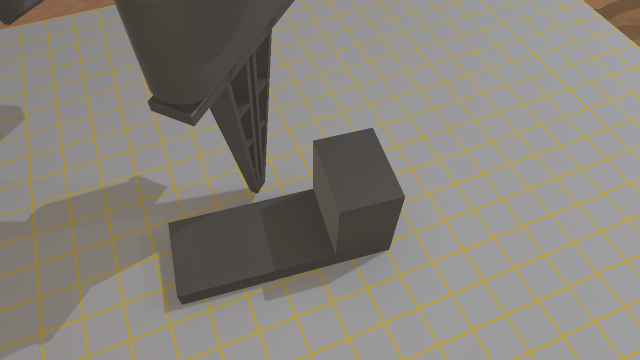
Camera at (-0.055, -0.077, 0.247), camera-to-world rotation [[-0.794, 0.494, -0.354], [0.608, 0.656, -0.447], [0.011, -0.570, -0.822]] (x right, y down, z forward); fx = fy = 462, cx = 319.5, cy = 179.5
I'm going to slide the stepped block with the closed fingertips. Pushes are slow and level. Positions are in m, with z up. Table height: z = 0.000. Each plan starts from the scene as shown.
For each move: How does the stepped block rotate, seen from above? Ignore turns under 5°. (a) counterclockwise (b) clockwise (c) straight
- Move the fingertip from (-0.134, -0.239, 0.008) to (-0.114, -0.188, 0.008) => a
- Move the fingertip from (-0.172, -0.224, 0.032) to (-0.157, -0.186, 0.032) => b
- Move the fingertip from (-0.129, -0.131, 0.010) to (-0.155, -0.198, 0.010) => a
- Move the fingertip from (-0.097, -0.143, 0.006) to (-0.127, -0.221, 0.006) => b
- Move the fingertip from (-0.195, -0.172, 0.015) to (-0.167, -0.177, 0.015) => c
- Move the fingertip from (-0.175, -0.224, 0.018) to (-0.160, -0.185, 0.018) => b
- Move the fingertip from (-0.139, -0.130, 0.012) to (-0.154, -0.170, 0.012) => a
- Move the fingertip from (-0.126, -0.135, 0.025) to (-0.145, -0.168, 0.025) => a
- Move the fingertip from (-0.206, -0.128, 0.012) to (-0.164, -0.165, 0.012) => c
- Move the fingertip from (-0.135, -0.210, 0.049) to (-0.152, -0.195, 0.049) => b
